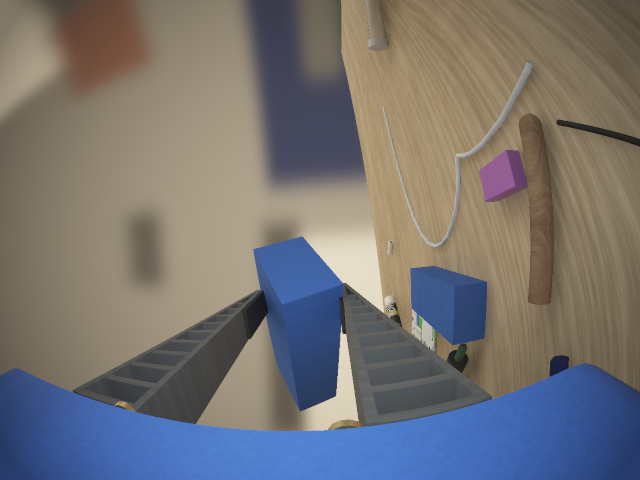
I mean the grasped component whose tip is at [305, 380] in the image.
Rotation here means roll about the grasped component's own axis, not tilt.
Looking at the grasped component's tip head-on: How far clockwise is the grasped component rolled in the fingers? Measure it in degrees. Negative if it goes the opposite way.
25.3

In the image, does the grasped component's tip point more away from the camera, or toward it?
away

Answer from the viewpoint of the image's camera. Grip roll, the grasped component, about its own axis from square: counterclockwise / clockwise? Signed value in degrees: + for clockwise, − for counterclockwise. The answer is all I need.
-25.3
